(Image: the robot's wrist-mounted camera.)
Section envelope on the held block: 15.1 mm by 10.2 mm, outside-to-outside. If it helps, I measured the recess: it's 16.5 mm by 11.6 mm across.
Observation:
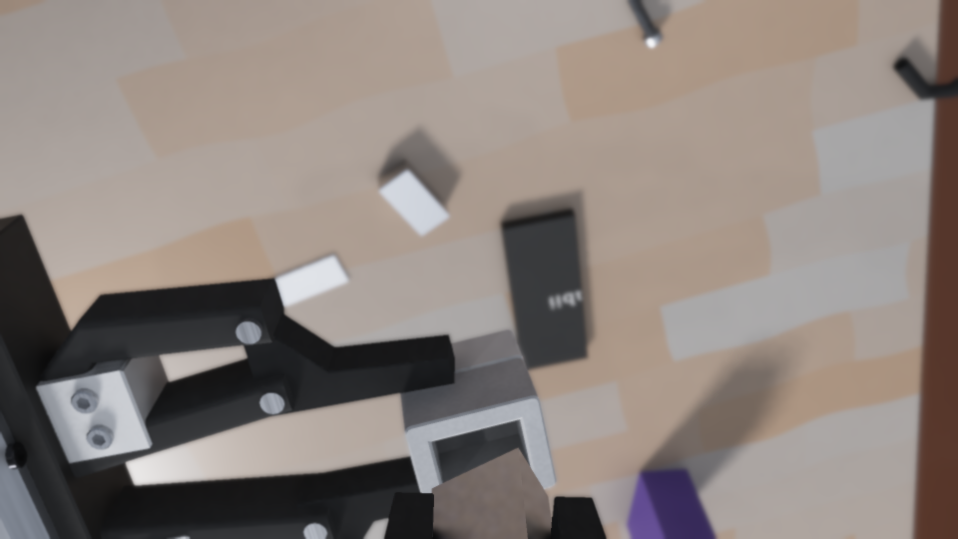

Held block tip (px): (490, 491)
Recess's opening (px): (482, 458)
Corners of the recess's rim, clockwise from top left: (431, 443), (520, 420), (532, 473), (445, 495)
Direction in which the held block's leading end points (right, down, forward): [-0.02, -0.39, 0.92]
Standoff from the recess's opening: 2.49 cm
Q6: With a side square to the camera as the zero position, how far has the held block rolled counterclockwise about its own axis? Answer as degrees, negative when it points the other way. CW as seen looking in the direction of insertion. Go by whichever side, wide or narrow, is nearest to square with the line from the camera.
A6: 26
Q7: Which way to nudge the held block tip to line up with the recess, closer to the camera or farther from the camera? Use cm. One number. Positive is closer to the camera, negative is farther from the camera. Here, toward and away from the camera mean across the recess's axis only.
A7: -1.02
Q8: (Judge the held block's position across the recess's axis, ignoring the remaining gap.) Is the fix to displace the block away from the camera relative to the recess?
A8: Yes
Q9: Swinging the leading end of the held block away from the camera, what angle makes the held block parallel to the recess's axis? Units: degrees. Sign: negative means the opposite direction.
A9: 0
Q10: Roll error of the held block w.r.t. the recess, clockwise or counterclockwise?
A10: Counterclockwise
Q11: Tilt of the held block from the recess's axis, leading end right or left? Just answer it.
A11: Right
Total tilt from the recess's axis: 7°
